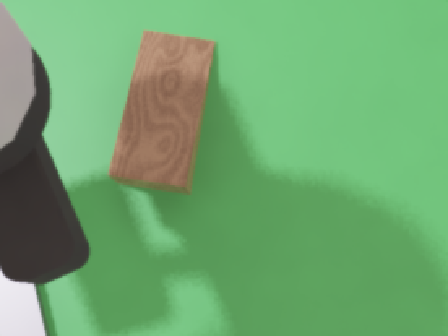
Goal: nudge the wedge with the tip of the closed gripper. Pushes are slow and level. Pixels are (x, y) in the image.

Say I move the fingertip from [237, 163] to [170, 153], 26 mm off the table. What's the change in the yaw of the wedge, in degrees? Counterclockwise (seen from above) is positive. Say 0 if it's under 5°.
-17
